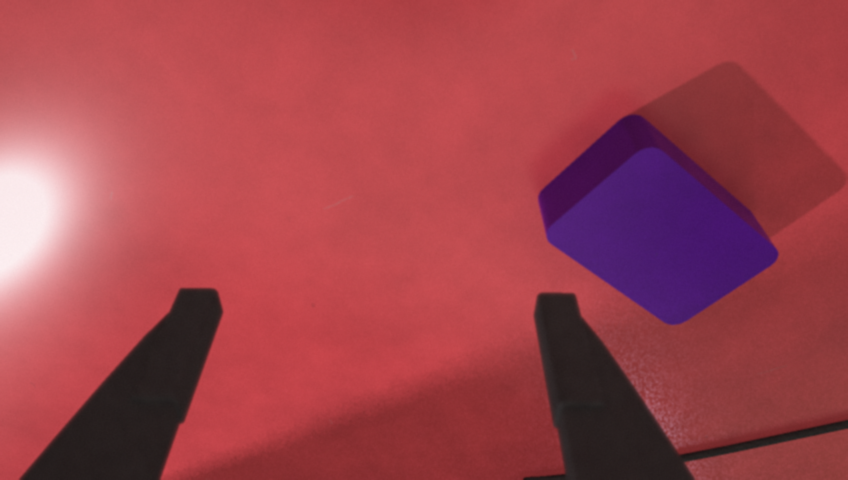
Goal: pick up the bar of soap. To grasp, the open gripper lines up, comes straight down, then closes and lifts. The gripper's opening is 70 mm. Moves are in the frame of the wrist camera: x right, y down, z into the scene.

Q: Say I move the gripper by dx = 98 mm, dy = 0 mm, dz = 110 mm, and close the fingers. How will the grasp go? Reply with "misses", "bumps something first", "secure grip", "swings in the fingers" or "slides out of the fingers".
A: slides out of the fingers

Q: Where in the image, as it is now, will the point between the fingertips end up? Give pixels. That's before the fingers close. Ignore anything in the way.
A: [644, 275]
